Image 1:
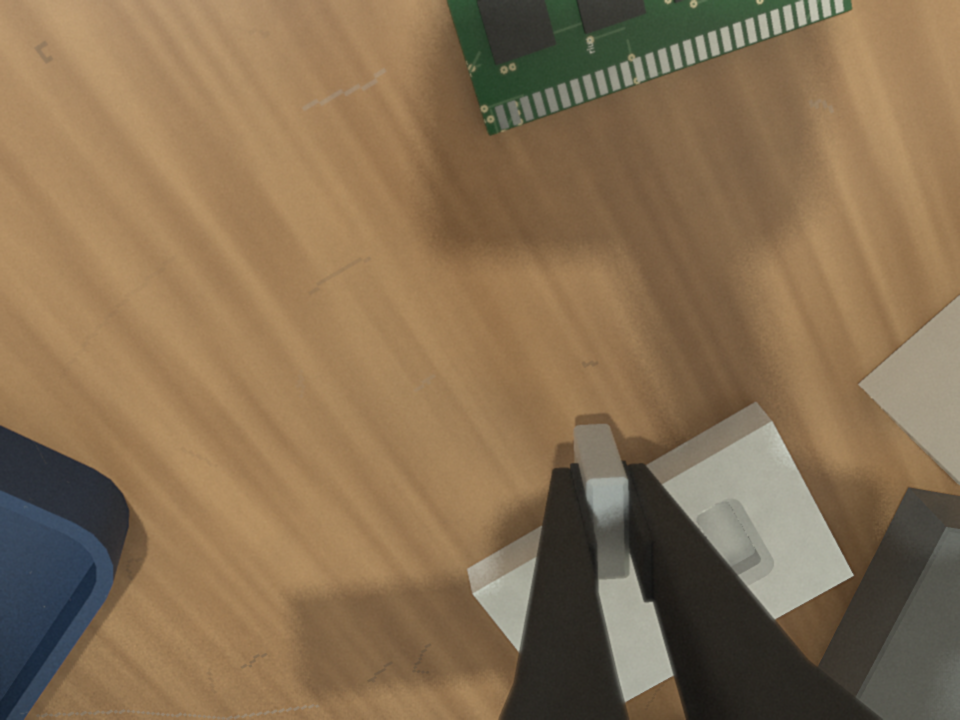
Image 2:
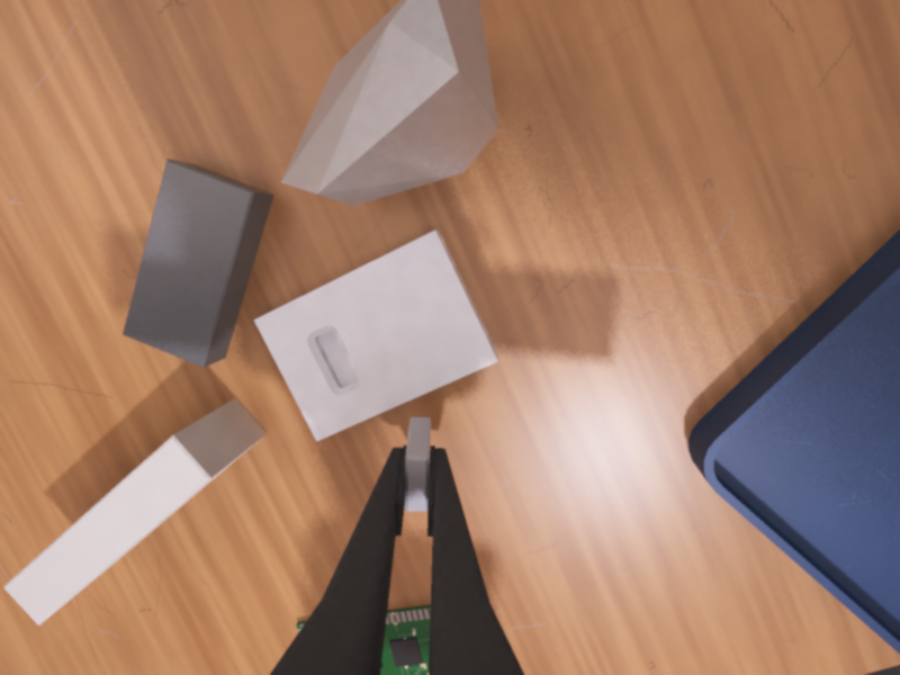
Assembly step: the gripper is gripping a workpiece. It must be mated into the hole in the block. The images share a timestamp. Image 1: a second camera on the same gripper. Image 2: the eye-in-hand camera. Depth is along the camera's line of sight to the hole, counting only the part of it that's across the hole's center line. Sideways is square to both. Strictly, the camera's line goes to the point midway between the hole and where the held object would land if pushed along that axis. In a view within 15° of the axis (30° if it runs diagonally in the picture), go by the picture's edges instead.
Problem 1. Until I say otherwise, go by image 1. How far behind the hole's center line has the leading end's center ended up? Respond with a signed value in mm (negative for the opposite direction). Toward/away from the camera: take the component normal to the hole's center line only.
-32.0
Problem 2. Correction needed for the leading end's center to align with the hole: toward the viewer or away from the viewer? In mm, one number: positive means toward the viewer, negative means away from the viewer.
-32.0
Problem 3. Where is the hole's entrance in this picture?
(732, 545)
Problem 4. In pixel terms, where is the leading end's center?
(592, 468)
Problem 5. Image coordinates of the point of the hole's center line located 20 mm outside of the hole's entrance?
(775, 615)
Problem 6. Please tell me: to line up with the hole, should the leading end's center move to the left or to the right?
right
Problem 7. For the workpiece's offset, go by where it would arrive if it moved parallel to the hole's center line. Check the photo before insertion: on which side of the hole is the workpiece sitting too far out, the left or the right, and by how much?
The left, 15.5 mm
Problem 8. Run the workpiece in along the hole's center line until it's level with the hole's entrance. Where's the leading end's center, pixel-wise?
(589, 461)
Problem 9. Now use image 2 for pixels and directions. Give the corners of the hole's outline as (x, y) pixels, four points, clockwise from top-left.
(311, 339), (330, 330), (357, 382), (337, 391)
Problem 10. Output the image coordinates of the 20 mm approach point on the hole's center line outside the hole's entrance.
(311, 377)
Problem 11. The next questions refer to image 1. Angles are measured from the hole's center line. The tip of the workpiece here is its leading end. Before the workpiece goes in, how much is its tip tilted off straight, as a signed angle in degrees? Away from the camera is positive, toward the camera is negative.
+11°
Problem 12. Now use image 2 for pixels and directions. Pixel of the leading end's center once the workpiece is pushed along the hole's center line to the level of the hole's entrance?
(421, 438)
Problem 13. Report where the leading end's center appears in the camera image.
(420, 441)
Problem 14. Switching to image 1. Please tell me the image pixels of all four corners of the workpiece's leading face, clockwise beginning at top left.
(578, 428), (604, 426), (606, 508), (580, 509)
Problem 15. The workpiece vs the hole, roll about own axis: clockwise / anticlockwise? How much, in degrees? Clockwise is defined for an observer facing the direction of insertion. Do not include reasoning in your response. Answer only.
28° clockwise
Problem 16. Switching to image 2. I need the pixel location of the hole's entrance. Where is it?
(334, 360)
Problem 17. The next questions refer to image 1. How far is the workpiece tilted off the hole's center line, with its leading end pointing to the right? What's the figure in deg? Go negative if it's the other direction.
3
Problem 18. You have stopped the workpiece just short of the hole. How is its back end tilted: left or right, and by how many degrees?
Left, 3°
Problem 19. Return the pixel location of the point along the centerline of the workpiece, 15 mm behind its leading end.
(602, 507)
